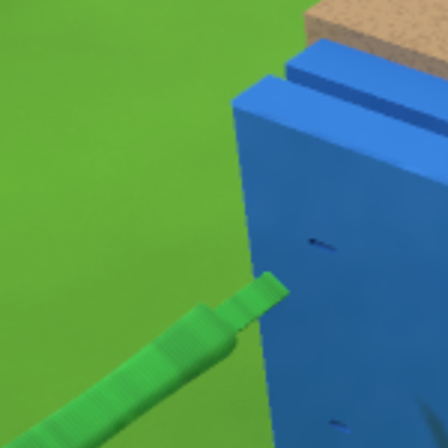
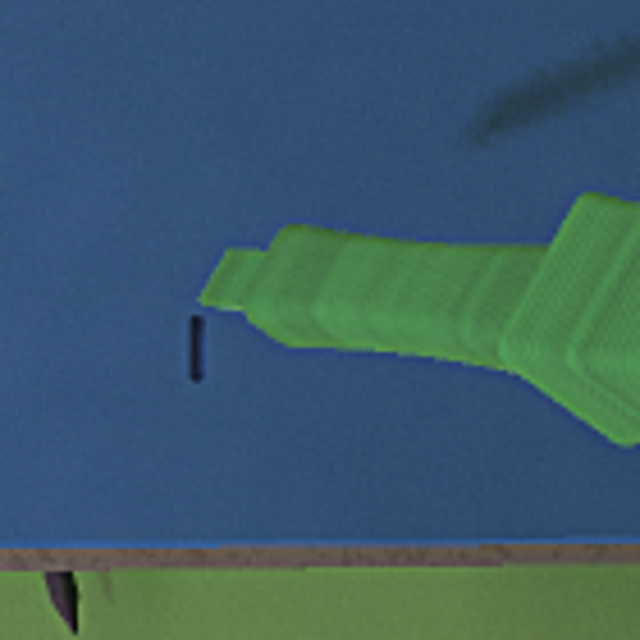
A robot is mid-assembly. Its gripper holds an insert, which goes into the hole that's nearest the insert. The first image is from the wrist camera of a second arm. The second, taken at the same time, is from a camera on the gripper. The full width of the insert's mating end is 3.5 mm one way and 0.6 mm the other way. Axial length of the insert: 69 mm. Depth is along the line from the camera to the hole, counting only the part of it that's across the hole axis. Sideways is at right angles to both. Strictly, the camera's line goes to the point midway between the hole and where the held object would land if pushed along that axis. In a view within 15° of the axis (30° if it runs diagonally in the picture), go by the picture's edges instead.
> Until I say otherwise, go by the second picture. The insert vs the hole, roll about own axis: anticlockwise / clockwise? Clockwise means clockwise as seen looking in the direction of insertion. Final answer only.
Clockwise
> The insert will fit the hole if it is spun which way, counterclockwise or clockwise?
counterclockwise
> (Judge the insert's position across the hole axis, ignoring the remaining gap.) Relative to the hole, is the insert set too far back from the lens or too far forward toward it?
Too far forward toward the lens, 4.1 mm.
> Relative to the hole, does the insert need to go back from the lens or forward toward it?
Back from the lens, 4.1 mm.
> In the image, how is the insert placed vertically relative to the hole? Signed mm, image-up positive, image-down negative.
+4.0 mm
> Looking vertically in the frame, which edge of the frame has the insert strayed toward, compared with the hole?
The top edge
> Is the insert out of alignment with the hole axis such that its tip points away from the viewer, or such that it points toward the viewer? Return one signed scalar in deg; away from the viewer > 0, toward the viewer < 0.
-0.1
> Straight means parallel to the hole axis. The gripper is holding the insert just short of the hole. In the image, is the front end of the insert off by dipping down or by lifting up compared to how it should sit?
up
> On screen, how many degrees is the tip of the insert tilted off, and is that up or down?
3.2°, up
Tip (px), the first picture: (278, 282)
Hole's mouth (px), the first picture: (322, 246)
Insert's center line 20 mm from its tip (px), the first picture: (141, 382)
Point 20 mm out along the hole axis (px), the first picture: (204, 341)
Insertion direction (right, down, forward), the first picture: [0.51, -0.49, 0.71]
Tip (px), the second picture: (217, 276)
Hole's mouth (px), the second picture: (197, 348)
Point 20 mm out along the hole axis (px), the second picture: (352, 351)
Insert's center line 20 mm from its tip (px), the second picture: (388, 295)
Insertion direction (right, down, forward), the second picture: [-0.38, 0.04, 0.93]
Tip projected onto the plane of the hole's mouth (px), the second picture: (132, 279)
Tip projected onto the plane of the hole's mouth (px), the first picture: (347, 226)
